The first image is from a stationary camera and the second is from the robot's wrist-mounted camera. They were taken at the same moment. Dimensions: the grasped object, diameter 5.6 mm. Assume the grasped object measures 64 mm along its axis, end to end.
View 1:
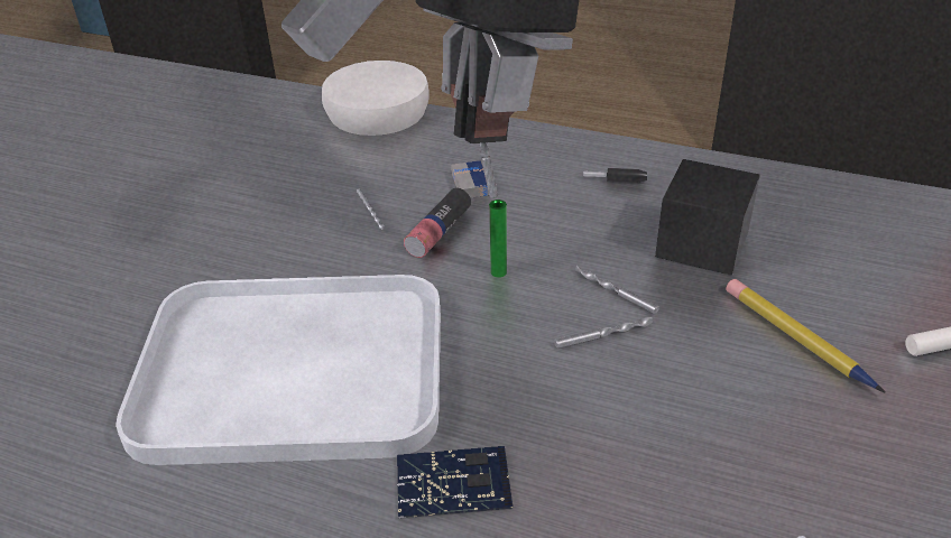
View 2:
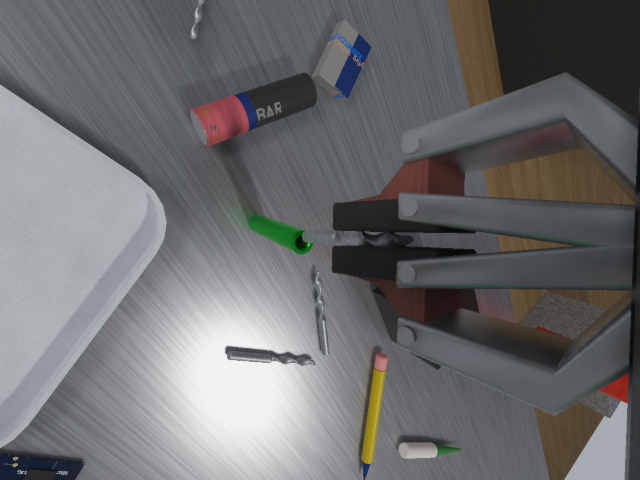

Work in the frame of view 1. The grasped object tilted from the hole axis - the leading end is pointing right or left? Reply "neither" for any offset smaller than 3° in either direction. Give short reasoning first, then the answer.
Leading end at [494, 196]
30 mm back along its center line: [484, 154]
If it were straight, that would be at [493, 155]
The difference has a component of 8.5 px left
At about 1.63 px/mm, that's 8.5 / 1.63 = 5.2 mm
Its rear end leans asin(5.2 / 30) = 10° that way, so its leading end points right
Answer: Right

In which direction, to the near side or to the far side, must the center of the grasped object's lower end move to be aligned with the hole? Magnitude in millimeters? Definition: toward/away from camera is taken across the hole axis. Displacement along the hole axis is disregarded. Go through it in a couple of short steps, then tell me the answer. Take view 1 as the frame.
View 1: leading end at [494, 196], hole at [497, 204]
View 2: leading end at [307, 236], hole at [302, 242]
Let g be the gap along the axis, d the offset away from view 1's camera, and s the offset to the right in view 1
s ≈ -2.3 mm
In view 1 it looks 5.2 mm out along the axis: 0.82 g + 0.57 d = 5.2
In view 2 it looks -3.2 mm across the axis (down is positive): -0.97 d + 0.24 s = -3.2
Solving: g = 4.4 mm, d = 2.7 mm
Answer: Near side, 2.7 mm

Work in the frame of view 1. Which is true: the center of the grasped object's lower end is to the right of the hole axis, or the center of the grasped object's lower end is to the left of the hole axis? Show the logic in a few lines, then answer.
Leading end at [494, 196], hole at [497, 204]
Gap along the axis ≈ 4.4 mm
Pushed straight in, it lands at [494, 202]
Its miss has a component of 3.7 px left
Scale that way ≈ 1.57 px/mm
Offset = 3.7 / 1.57 = 2.4 mm
Answer: Left

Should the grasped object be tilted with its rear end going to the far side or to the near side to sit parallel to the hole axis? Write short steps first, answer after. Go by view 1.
Leading end at [494, 196]
30 mm back along its center line: [484, 154]
If it were straight, that would be at [493, 155]
The difference has a component of 2.2 px to the far side
At about 0.86 px/mm, that's 2.2 / 0.86 = 2.6 mm
Its rear end leans asin(2.6 / 30) = 5° that way, so its leading end points to the near side
Answer: Near side

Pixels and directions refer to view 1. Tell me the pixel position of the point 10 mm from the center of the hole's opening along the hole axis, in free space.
[497, 191]

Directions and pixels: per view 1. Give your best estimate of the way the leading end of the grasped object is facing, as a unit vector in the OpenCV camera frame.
[0.20, 0.81, 0.55]

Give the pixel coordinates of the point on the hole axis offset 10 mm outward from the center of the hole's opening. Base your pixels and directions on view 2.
[313, 247]

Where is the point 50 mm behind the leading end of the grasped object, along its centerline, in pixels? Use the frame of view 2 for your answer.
[375, 239]

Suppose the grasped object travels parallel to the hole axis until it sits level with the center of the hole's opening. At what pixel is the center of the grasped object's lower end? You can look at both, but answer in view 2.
[302, 234]

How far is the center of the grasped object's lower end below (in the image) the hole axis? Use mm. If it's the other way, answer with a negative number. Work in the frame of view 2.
-3.3
